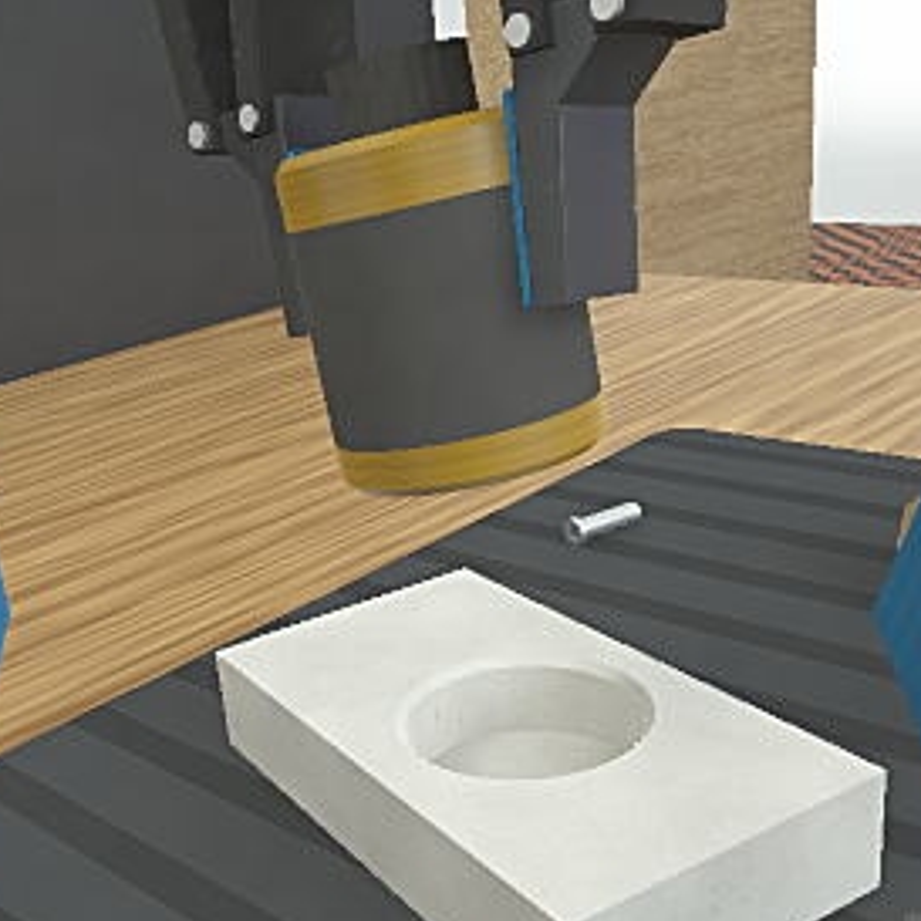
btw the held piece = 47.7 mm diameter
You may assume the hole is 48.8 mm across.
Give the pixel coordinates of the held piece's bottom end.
[474, 460]

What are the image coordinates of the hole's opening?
[523, 711]

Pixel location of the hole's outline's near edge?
[528, 774]

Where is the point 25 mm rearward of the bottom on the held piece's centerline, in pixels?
[447, 321]

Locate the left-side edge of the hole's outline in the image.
[404, 717]

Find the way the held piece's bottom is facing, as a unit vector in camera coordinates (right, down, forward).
[0.22, 0.94, 0.27]

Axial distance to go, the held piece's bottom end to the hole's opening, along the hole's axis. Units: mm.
59.2 mm

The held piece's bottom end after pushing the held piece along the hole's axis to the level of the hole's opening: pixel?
[496, 747]

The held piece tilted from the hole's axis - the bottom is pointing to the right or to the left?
right

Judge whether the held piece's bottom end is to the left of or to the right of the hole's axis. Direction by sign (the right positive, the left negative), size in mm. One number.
-5.8

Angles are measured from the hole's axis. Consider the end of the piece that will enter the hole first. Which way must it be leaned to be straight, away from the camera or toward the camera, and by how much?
Away from the camera, 6°

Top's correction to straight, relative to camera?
6° toward the camera.

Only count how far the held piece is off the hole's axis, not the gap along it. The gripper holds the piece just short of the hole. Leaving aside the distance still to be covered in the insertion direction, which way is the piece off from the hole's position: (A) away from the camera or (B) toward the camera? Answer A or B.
B

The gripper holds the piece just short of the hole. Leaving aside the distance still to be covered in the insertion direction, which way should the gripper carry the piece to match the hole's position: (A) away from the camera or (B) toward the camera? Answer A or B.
A
